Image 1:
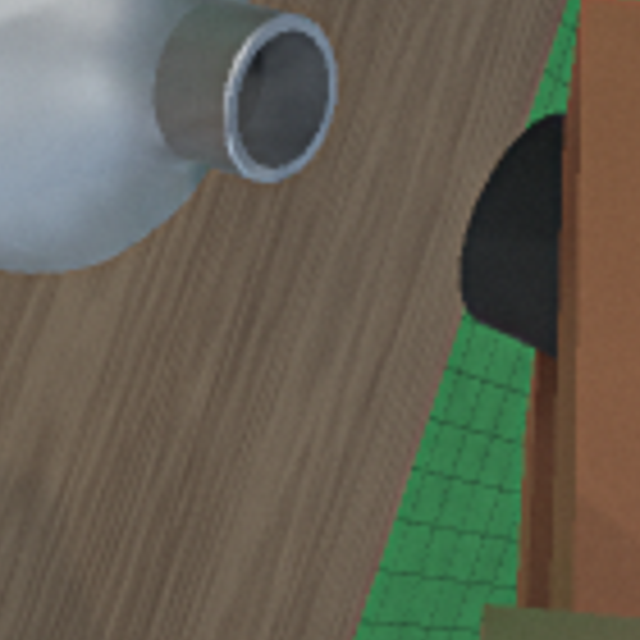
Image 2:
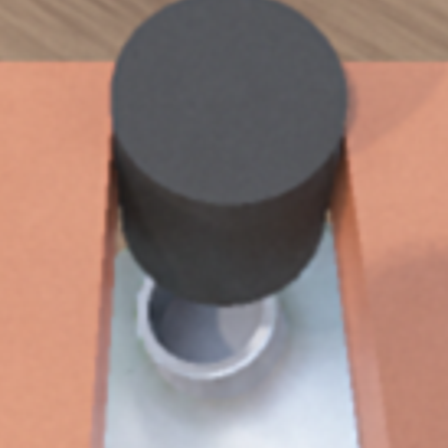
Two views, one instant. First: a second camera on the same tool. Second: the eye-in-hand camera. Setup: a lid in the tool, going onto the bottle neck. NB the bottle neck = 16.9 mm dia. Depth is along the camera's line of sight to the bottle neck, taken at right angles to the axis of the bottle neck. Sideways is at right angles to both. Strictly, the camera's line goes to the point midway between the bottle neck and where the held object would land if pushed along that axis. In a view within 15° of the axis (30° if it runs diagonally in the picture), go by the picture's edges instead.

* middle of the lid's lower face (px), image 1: [523, 217]
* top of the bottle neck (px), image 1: [284, 99]
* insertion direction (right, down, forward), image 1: [-0.85, -0.24, 0.47]
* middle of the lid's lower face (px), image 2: [222, 210]
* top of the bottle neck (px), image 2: [204, 307]
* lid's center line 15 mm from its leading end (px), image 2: [225, 148]
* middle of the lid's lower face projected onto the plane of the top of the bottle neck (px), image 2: [257, 299]
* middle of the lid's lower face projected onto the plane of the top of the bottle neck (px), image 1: [294, 155]

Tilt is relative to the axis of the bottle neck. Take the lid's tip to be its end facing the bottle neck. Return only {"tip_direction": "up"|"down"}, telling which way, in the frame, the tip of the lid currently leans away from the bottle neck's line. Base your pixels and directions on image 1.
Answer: {"tip_direction": "up"}

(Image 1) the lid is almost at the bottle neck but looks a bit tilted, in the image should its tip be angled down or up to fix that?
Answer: its tip should be angled down.
